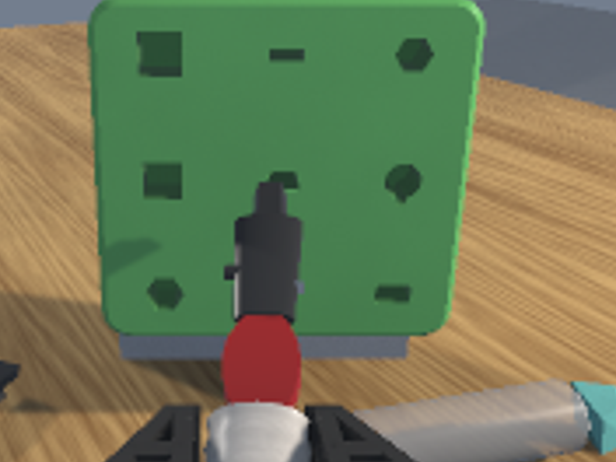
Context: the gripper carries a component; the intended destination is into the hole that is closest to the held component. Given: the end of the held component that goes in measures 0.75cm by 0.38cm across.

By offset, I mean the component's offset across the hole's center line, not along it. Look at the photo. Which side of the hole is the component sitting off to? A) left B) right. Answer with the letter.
A
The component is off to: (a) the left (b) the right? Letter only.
a
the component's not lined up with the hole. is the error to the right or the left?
to the left
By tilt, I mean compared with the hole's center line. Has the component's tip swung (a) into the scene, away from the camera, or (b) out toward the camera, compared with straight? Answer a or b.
b
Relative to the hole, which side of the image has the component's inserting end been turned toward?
Right
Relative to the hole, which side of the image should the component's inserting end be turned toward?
Left
